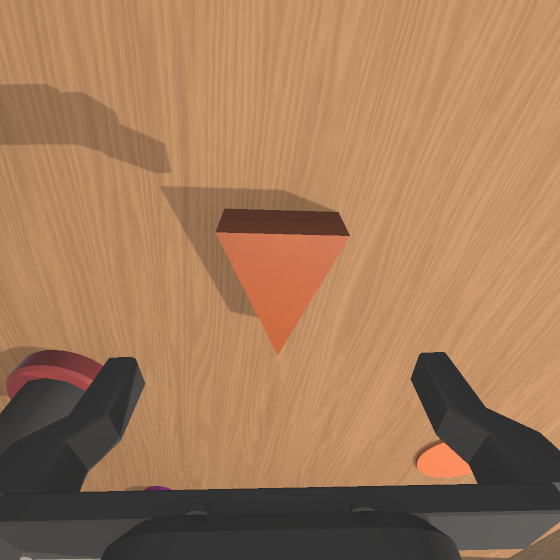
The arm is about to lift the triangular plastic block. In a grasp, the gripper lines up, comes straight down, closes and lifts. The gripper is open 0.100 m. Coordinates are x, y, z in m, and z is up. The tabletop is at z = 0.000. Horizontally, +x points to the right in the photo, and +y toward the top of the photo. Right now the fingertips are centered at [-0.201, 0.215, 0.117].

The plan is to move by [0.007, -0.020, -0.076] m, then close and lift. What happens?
The fingers miss it, and close on air.
